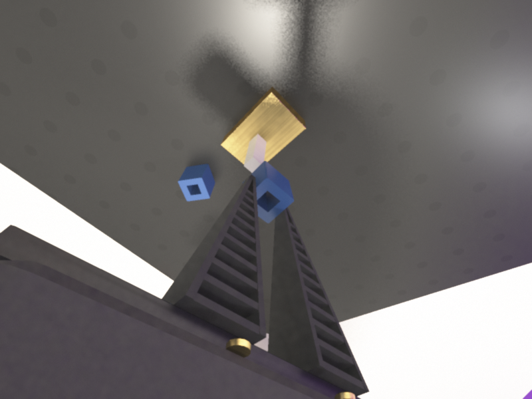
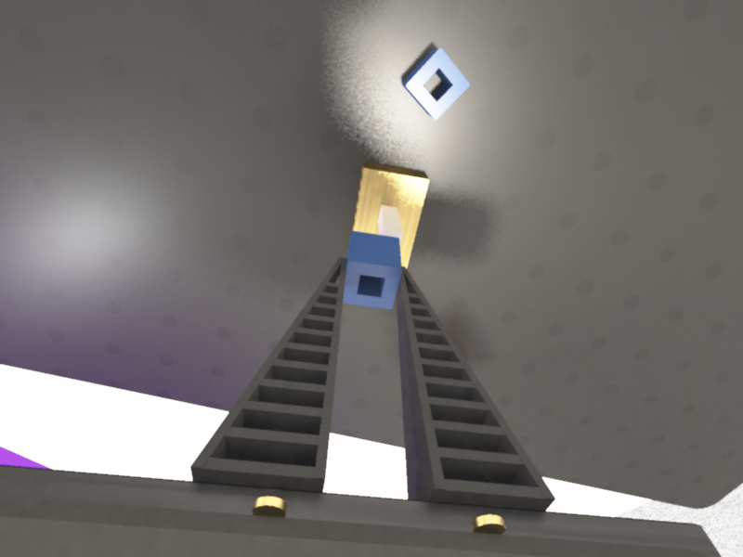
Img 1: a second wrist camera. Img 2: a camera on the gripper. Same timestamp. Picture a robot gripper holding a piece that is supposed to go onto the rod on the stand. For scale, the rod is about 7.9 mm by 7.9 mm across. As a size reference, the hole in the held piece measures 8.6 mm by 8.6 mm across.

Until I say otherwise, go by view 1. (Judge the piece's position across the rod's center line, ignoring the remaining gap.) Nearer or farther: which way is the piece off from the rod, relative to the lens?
Farther
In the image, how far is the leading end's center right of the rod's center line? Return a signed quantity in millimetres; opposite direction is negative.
+8
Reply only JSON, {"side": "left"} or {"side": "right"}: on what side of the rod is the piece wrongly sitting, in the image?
{"side": "right"}
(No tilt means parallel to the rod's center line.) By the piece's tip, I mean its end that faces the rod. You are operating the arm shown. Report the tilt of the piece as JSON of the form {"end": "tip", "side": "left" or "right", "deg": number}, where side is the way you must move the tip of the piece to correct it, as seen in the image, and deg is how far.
{"end": "tip", "side": "right", "deg": 5.1}
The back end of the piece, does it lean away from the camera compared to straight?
No
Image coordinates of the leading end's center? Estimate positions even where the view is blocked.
(265, 182)
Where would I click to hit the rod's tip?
(253, 165)
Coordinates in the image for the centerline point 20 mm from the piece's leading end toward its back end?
(267, 201)
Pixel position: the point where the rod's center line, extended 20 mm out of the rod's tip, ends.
(249, 185)
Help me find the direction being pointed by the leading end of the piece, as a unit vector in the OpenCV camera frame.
[-0.05, -0.52, 0.86]
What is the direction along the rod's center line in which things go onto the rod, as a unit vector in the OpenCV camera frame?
[0.06, -0.60, 0.80]
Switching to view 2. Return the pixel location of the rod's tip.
(391, 239)
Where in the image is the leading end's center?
(371, 254)
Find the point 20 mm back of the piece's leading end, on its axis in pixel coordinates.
(370, 286)
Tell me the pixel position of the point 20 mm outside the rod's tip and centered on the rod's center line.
(394, 261)
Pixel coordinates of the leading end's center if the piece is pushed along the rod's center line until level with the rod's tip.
(371, 242)
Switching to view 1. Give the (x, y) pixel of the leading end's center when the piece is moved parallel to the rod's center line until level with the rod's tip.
(266, 171)
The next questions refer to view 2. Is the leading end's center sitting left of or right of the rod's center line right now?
Left
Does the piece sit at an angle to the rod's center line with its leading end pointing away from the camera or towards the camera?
Towards
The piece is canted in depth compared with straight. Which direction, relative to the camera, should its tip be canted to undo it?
Away from the camera
